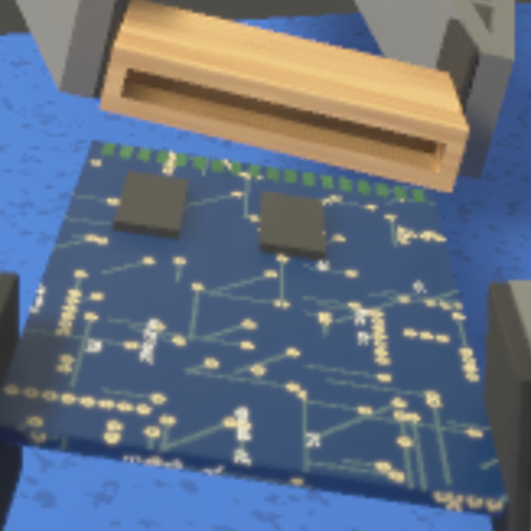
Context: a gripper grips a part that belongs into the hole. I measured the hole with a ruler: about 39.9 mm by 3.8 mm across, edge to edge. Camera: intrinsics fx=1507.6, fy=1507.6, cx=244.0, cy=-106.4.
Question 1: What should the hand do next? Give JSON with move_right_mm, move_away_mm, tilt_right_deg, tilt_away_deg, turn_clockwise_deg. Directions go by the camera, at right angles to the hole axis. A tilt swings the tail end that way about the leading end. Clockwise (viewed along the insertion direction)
{"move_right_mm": 2.4, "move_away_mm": 0.3, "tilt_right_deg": 0, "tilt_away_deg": 0, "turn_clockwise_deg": 5}
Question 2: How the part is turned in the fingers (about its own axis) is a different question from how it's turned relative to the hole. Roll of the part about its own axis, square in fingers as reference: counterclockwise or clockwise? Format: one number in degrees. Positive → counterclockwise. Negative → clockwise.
-8
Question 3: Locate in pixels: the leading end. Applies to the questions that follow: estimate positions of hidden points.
[261, 171]
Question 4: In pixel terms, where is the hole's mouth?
[283, 120]
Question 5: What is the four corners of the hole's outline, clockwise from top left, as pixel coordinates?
[127, 67], [446, 143], [438, 172], [120, 96]
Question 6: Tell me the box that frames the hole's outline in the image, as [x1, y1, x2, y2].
[120, 67, 446, 172]
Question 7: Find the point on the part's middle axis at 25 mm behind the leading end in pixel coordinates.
[256, 269]
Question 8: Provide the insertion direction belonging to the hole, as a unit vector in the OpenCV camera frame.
[0.03, -0.19, 0.98]
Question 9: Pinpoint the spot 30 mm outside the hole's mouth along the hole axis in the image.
[282, 218]
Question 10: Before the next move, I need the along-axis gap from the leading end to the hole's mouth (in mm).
17.8
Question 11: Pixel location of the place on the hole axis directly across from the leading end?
[283, 174]
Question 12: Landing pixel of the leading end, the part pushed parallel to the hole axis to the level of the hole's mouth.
[263, 117]
